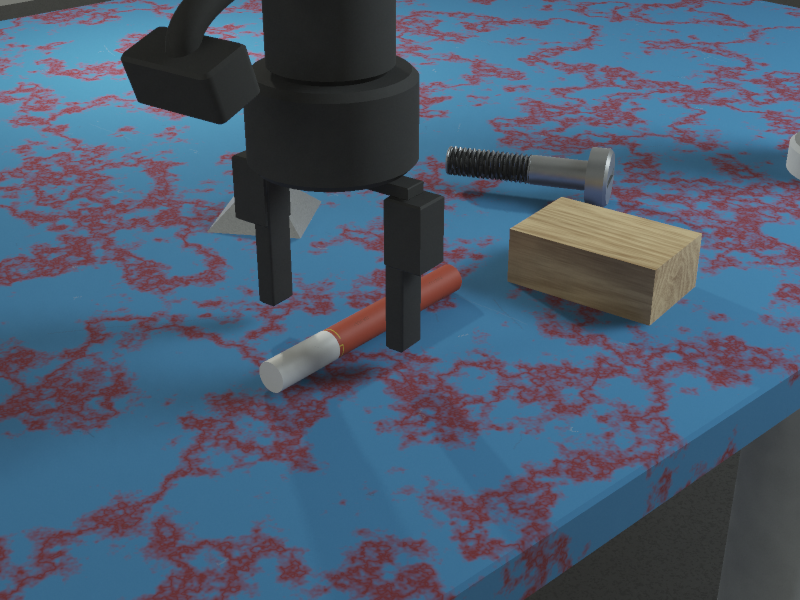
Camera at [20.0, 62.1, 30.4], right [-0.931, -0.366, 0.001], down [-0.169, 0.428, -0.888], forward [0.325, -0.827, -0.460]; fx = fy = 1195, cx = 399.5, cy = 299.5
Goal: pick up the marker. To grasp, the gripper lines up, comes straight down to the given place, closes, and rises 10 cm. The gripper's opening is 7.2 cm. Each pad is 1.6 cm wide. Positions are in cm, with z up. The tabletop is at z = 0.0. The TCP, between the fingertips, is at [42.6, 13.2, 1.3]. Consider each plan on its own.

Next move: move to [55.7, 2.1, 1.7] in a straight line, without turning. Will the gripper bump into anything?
Yes

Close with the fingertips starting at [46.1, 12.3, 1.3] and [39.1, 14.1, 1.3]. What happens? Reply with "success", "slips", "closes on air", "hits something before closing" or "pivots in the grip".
slips

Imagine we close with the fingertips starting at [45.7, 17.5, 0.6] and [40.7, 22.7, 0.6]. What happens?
A finger catches its edge, and pushes it aside.

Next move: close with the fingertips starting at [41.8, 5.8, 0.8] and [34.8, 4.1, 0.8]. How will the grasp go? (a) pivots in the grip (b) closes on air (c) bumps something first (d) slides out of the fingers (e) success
c

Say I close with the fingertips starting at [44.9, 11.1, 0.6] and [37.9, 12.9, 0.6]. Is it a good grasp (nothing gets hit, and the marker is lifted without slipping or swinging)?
Yes.

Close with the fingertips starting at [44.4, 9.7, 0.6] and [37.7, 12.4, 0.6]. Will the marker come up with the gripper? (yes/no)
yes

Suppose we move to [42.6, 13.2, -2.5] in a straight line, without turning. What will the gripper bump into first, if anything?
The table
